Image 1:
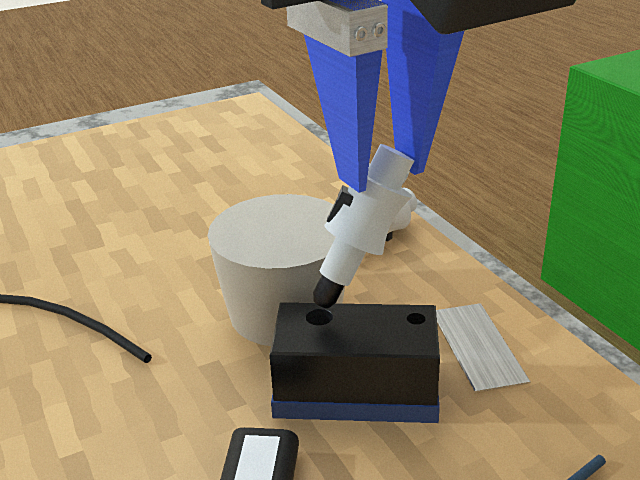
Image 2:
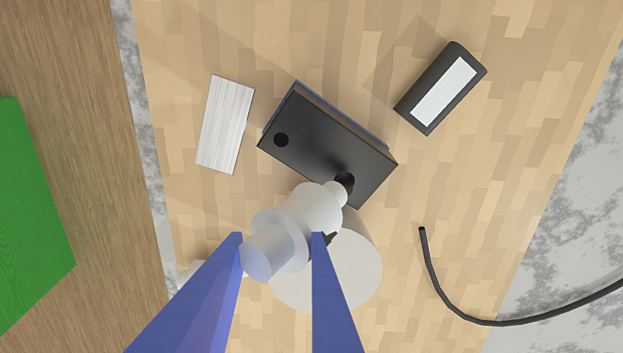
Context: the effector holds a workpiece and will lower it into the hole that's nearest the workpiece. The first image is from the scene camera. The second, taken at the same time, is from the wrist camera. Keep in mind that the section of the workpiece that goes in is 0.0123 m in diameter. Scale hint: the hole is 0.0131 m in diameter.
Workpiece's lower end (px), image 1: (321, 303)
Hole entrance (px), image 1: (319, 316)
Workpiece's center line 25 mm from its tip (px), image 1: (343, 258)
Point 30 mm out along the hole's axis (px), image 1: (317, 265)
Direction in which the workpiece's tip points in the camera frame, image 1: [-0.43, 0.87, 0.23]
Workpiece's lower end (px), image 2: (346, 184)
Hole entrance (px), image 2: (344, 181)
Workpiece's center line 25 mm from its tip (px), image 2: (325, 201)
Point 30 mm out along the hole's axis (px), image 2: (350, 205)
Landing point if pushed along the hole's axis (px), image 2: (344, 177)
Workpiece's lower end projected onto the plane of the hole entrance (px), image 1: (321, 319)

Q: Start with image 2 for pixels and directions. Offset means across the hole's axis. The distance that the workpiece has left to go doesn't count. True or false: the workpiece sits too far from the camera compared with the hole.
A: False

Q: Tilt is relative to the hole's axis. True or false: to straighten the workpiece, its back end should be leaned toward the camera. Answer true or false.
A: false

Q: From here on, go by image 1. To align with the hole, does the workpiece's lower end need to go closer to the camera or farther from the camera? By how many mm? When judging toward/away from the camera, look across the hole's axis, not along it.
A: 2.2 mm farther
